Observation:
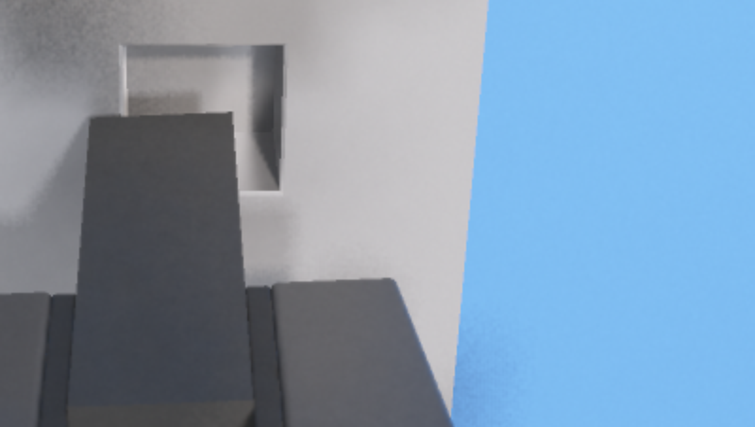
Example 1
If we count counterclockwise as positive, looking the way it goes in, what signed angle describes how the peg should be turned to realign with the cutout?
-2.3°

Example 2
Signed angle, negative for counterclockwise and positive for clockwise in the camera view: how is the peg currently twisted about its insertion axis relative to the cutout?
-2.3°

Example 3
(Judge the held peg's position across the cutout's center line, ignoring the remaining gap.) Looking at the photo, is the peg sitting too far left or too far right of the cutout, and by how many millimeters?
Too far left, 3.4 mm

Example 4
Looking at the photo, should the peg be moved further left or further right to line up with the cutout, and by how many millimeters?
Further right, 3.4 mm

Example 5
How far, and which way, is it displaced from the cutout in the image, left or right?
3.4 mm left

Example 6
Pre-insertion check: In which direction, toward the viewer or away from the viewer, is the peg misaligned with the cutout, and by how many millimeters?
Away from the viewer, 4.7 mm

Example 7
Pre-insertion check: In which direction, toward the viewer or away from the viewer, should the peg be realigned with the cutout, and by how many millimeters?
Toward the viewer, 4.7 mm
